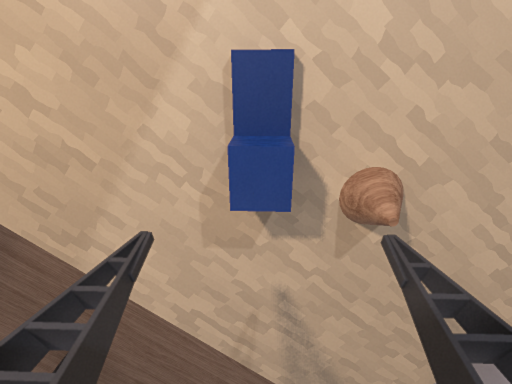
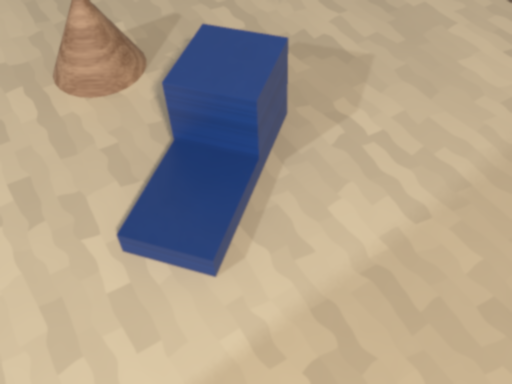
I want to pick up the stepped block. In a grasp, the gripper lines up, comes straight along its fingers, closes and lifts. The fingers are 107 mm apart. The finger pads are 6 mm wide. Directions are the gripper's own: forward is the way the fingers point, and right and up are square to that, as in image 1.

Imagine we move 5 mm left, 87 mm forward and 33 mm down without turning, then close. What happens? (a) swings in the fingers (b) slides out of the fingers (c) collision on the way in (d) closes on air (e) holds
e

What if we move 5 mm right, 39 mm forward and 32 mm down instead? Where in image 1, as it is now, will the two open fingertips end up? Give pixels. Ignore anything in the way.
(193, 224) and (356, 226)

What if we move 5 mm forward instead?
(156, 227) and (378, 230)

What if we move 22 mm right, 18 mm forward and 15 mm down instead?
(209, 230) and (403, 232)
